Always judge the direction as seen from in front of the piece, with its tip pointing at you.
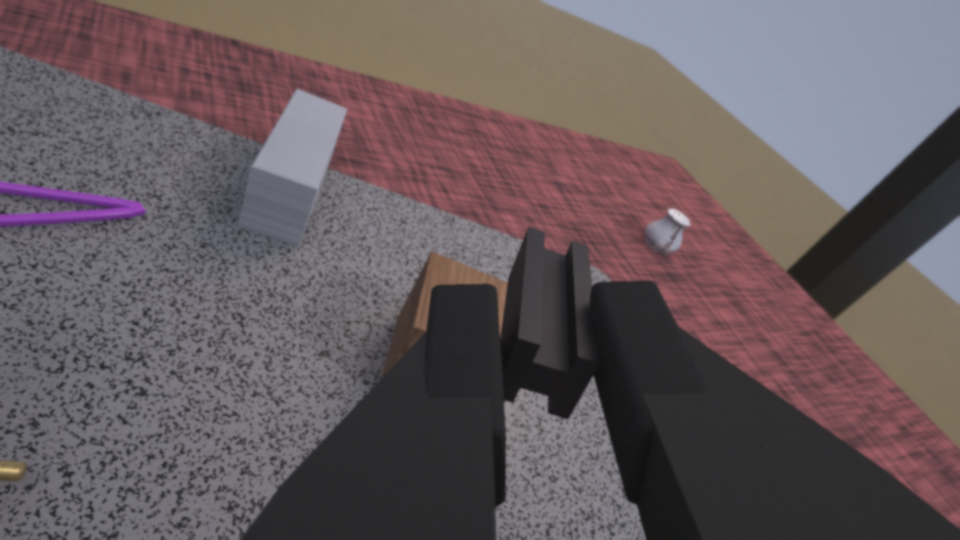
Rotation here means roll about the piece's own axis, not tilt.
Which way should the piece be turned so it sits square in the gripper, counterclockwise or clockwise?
Clockwise
